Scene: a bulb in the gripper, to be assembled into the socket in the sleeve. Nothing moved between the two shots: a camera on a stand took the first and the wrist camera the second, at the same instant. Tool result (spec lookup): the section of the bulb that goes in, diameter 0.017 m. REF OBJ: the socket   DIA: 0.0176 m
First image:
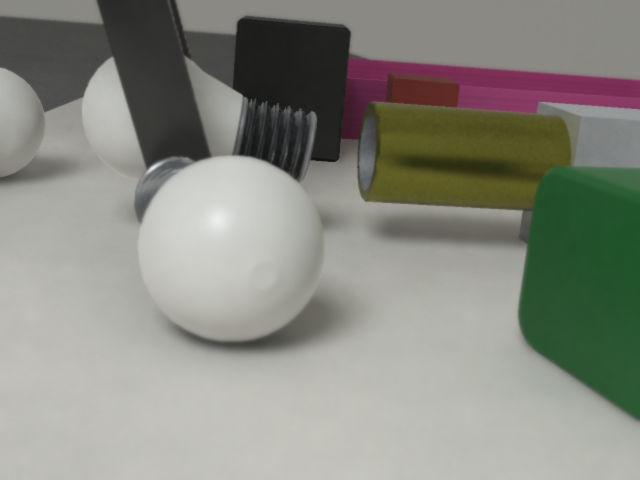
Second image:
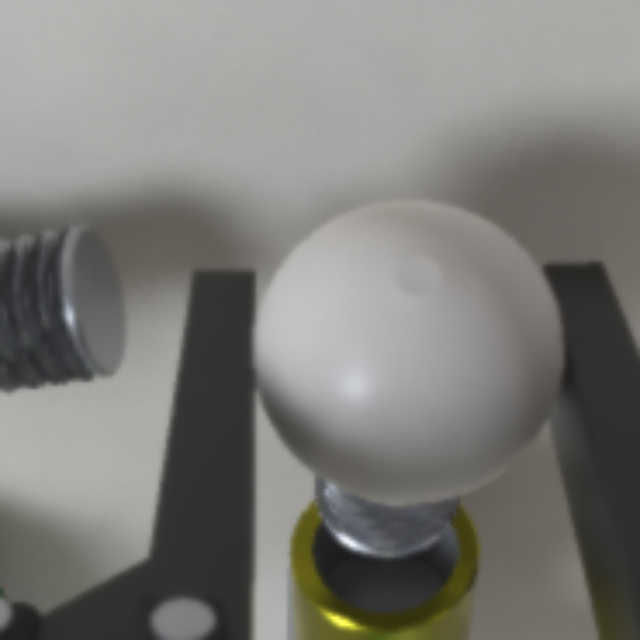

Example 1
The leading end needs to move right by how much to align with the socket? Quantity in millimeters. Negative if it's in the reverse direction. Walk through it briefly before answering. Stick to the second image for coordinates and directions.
Leading end at [387, 493], socket at [385, 549]
Gap along the axis ≈ 13.6 mm
Pushed straight in, it lands at [385, 549]
Its miss has a component of 0.6 px right
Scale that way ≈ 8.32 px/mm
Offset = 0.6 / 8.32 = 0.1 mm
So: -0.1

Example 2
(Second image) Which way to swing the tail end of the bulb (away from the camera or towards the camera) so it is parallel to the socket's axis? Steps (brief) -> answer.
If it were straight, the bulb would be seen about 31° from end-on
It's seen about 23° from end-on
Its tail end leans 31 - 23 = 8° towards the camera, so its leading end points away from the camera
So: away

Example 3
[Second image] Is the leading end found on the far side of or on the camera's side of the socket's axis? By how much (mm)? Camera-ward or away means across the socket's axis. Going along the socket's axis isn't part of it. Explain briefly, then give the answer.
The second image: leading end at [387, 493], socket at [385, 549]
The first image: leading end at [308, 147], socket at [367, 151]
Let g be the gap along the axis, d the offset away from the second image's camera, and s the offset to the right in the second image
s ≈ 0.1 mm
In the second image it looks 6.6 mm out along the axis: 0.48 g + 0.88 d = 6.6
In the first image it looks 13.4 mm out along the axis: 0.98 g + 0.05 d + 0.2 s = 13.4
Solving: g = 13.7 mm, d = 0.1 mm
So: far side, 0.1 mm

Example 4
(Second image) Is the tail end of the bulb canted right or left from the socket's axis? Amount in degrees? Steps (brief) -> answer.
Leading end at [387, 493]
50 mm back along its center line: [418, 279]
If it were straight, that would be at [394, 218]
The difference has a component of 24.9 px right
At about 11.07 px/mm, that's 24.9 / 11.07 = 2.2 mm
Its tail end leans asin(2.2 / 50) = 3° that way, so its leading end points left
So: right, 3°
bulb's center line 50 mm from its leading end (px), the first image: [86, 101]
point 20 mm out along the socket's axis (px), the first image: [280, 146]
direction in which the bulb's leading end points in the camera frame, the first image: [0.97, 0.19, 0.16]
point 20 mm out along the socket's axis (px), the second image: [387, 465]
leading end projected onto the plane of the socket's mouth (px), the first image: [367, 151]

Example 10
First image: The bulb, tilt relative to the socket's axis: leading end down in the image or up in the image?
down

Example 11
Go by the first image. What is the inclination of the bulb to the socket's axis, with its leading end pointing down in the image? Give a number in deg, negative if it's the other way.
8
